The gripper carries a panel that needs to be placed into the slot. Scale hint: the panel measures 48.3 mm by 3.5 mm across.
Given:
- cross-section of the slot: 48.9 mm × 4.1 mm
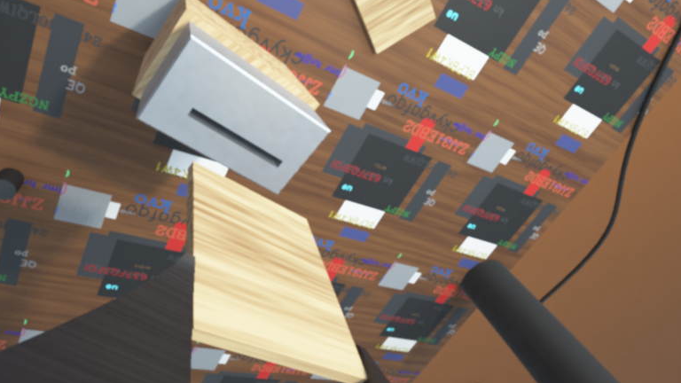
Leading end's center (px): (251, 195)
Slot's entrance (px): (238, 139)
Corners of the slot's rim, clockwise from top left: (192, 107), (283, 161), (277, 167), (187, 115)
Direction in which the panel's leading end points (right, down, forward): [-0.17, -0.50, 0.85]
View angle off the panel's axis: 38°
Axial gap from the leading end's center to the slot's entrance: 42 mm
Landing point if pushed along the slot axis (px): (235, 141)
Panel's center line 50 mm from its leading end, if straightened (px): (286, 319)
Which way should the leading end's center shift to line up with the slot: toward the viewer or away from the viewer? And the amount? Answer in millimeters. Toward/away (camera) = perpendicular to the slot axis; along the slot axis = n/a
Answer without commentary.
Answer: 0 mm
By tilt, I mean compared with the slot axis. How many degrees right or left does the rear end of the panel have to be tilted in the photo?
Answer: 2° right.
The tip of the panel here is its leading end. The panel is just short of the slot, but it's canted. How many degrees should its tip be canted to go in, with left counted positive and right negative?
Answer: +2°
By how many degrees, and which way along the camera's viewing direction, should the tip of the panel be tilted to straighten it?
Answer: 2° away from the camera
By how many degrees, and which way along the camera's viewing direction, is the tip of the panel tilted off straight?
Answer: 2° toward the camera
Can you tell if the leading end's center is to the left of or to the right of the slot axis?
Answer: Left
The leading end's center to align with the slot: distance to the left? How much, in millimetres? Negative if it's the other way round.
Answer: -1
